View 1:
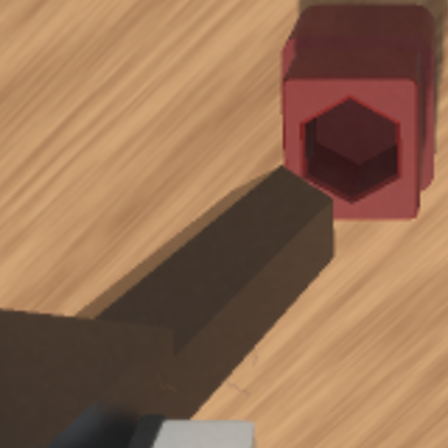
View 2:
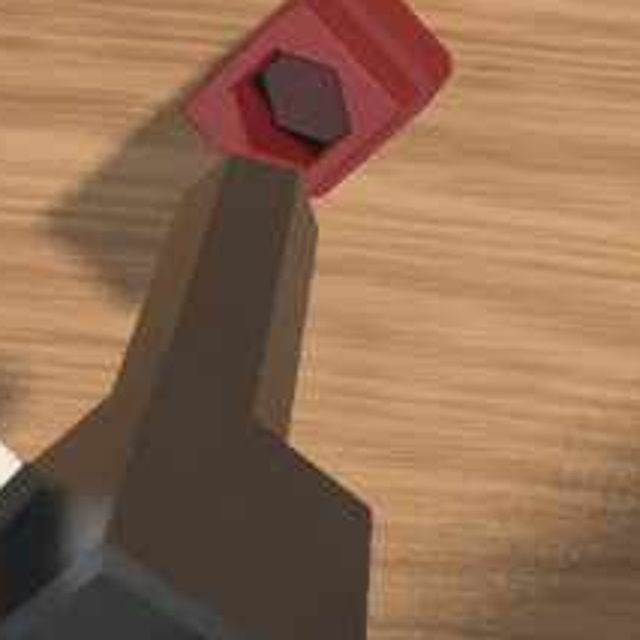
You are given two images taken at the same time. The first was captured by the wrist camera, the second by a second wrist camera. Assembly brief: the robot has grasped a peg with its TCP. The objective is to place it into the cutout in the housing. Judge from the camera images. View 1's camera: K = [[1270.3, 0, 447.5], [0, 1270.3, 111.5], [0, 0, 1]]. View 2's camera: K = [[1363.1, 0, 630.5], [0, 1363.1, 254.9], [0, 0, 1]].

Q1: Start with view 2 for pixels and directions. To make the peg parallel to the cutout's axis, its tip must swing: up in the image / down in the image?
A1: Down

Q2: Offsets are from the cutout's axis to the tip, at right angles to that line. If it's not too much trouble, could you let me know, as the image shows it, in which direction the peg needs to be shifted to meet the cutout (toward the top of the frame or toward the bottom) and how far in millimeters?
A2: Toward the top of the frame, 5.0 mm

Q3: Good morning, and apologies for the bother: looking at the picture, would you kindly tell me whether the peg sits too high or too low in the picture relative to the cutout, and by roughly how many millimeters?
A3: Too low, by 5.0 mm

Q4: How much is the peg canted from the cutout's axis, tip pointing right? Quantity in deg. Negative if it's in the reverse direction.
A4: -8

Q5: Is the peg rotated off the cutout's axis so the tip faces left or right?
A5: Left
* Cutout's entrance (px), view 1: (350, 150)
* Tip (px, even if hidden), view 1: (286, 221)
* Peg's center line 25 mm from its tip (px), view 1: (198, 303)
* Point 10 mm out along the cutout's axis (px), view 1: (345, 173)
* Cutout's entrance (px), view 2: (289, 111)
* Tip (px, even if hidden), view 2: (252, 209)
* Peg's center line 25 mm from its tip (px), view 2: (222, 329)
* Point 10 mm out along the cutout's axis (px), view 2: (270, 126)
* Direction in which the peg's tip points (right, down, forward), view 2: [-0.13, -0.47, 0.87]
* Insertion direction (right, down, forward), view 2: [0.00, -0.29, 0.96]
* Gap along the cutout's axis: 30.2 mm
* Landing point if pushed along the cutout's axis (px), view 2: (314, 149)
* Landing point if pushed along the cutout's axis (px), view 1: (311, 142)

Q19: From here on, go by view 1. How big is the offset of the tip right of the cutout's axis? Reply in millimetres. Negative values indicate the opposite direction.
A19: -5.7
